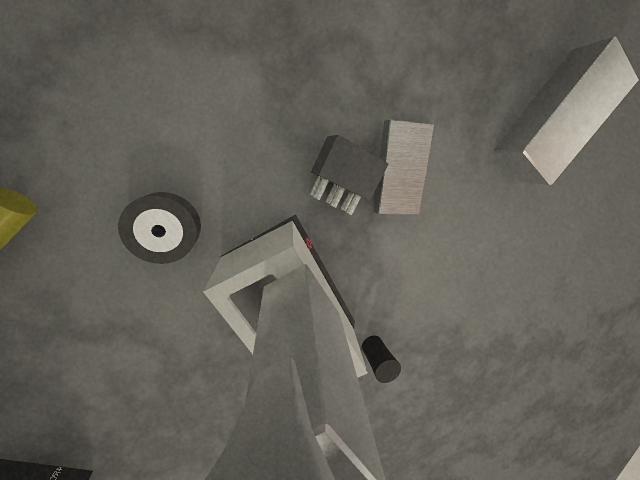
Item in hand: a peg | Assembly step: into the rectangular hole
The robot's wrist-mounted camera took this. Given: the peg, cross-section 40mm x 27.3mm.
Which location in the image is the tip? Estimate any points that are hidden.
x=303, y=300
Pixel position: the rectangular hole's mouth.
x=268, y=312
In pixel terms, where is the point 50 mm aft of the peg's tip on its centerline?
x=308, y=371
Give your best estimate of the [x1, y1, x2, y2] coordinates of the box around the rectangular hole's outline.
[227, 274, 306, 346]
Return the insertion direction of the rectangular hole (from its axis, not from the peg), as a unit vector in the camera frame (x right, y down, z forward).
[-0.10, -0.36, 0.93]
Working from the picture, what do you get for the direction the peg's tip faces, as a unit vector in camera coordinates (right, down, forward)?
[-0.10, -0.36, 0.93]
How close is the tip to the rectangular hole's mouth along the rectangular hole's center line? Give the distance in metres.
0.001 m
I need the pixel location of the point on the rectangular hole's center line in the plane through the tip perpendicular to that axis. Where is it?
x=268, y=313
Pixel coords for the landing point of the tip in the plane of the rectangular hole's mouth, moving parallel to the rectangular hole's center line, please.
x=302, y=299
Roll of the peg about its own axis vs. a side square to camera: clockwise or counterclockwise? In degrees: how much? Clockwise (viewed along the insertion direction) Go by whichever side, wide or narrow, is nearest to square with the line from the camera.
counterclockwise, 27°
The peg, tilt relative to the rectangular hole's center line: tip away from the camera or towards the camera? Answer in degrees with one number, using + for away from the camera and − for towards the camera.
0
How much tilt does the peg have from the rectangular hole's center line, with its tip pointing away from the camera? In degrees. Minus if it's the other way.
0
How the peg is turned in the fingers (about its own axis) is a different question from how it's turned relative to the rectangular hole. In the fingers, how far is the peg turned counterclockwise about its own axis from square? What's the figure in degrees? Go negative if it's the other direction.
0
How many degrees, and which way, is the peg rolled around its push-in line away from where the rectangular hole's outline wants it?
3° counterclockwise.
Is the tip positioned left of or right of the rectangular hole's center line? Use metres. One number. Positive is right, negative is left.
0.019
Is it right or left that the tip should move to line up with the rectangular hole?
left
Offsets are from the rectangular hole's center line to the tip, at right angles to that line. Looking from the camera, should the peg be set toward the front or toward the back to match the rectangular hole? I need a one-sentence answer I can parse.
It should be set toward the back.
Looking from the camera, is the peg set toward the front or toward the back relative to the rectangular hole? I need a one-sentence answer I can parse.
It is set toward the front.
